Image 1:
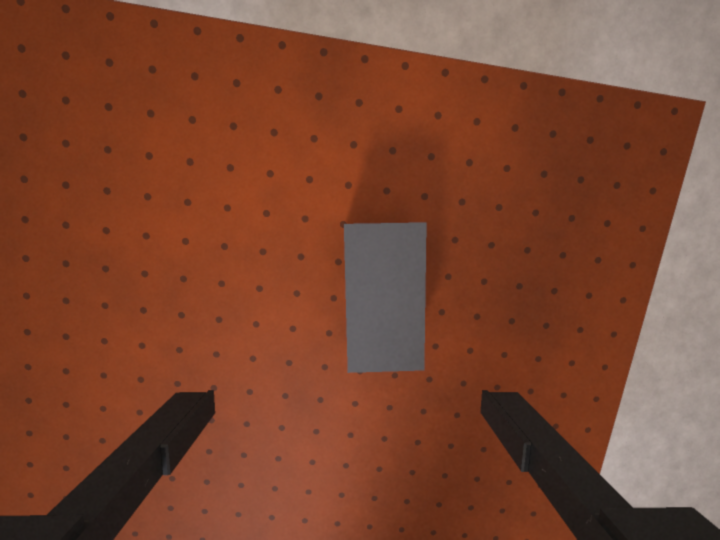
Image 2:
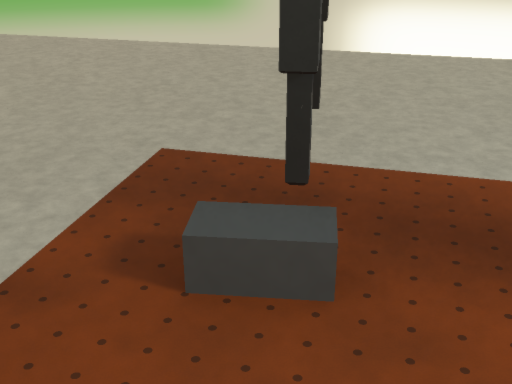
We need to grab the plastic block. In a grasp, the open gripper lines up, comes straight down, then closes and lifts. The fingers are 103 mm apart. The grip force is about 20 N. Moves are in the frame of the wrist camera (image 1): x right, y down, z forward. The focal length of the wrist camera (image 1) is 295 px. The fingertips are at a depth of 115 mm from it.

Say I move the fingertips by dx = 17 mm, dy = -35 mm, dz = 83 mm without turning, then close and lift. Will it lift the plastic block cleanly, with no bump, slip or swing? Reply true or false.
true
